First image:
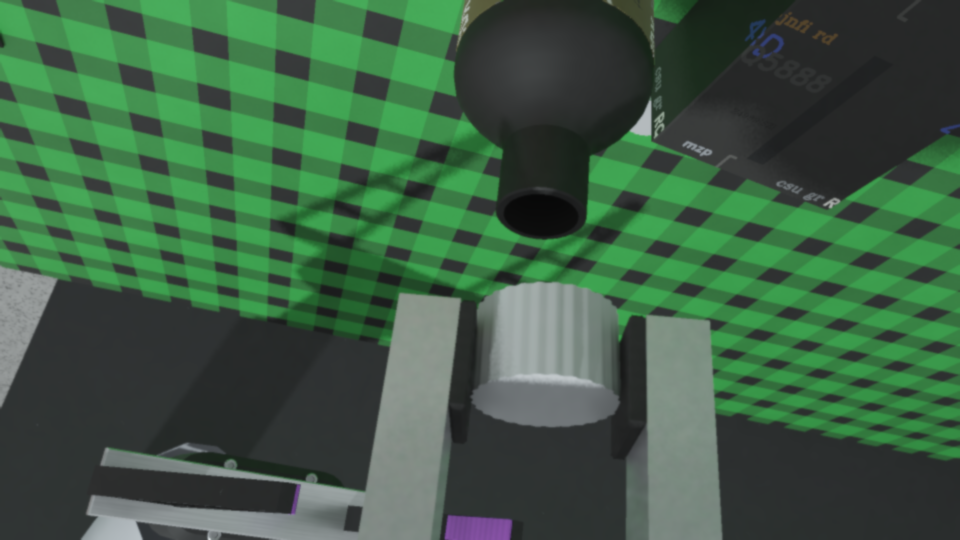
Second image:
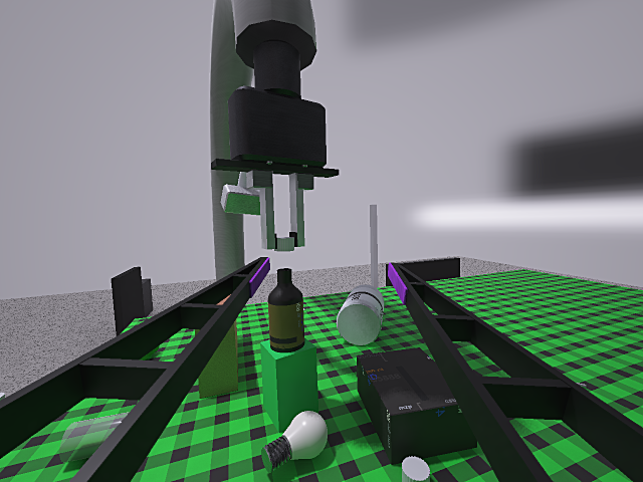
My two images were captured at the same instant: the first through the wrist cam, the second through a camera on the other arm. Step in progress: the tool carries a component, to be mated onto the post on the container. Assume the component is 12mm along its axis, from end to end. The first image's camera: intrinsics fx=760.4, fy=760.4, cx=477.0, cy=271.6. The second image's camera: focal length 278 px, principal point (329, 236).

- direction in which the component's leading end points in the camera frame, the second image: [0.00, 1.00, 0.05]
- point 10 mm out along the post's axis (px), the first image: (536, 274)
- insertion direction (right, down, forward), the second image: [0.03, 1.00, 0.08]
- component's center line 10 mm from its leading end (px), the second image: (284, 239)
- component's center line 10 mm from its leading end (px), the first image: (545, 386)
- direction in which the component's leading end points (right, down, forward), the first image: [0.07, -0.87, 0.50]
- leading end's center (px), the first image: (546, 316)

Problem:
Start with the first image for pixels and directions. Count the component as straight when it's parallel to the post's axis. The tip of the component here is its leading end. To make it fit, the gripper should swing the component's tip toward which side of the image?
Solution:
Right

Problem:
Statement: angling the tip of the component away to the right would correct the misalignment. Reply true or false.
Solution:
true
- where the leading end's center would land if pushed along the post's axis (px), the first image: (554, 207)
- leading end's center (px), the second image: (284, 250)
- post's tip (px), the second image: (284, 269)
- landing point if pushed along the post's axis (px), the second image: (285, 268)
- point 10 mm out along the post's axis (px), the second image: (283, 259)

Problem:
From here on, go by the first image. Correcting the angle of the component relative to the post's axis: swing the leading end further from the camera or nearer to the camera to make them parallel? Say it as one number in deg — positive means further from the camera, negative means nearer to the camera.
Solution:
0.0

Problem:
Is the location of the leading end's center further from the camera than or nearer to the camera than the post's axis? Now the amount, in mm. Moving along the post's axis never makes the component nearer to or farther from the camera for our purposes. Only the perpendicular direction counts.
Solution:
2.4 mm nearer
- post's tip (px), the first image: (540, 216)

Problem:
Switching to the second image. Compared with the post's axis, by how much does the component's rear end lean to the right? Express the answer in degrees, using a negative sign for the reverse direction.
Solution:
2.3

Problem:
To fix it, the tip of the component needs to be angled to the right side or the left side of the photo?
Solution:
It needs to be angled to the right side.

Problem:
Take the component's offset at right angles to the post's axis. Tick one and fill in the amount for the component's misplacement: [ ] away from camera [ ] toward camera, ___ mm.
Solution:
Away from camera, 3.0 mm

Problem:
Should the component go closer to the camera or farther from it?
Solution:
Closer
